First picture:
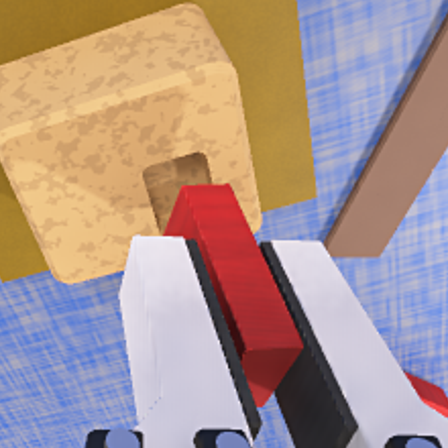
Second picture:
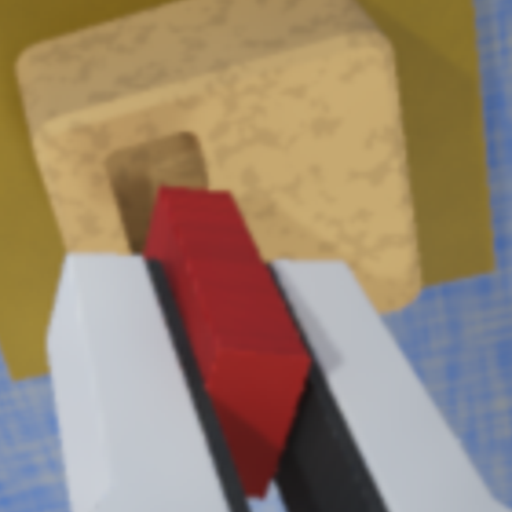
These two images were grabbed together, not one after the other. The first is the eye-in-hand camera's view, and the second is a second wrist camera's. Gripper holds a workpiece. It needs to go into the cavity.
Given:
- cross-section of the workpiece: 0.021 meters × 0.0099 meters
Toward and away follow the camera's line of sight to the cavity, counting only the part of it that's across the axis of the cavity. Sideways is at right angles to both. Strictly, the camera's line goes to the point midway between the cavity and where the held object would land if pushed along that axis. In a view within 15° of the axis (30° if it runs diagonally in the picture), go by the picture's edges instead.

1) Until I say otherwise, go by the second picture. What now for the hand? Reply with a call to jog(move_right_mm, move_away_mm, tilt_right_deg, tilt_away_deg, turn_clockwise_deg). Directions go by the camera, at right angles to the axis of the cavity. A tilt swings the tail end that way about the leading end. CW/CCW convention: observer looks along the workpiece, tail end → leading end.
jog(0.3, -2.0, 1, 6, -23)
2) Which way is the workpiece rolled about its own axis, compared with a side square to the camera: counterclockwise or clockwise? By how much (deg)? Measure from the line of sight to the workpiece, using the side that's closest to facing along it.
Clockwise, 27°
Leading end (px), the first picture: [192, 218]
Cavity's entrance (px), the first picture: [182, 199]
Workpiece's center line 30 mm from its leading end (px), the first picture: [243, 348]
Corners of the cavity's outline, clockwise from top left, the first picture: [140, 168], [205, 149], [222, 227], [163, 243]
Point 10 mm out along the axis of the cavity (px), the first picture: [195, 232]
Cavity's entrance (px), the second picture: [166, 207]
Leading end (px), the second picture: [180, 252]
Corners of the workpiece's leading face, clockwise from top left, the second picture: [158, 184], [233, 190], [201, 316], [131, 309]
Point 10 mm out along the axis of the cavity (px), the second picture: [182, 250]
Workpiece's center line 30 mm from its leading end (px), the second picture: [230, 392]
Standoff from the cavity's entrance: 8 mm
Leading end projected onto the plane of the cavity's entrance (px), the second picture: [167, 218]
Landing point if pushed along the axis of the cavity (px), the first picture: [182, 192]
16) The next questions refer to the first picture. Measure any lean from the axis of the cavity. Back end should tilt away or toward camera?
toward
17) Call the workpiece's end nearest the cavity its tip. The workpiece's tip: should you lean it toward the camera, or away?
away
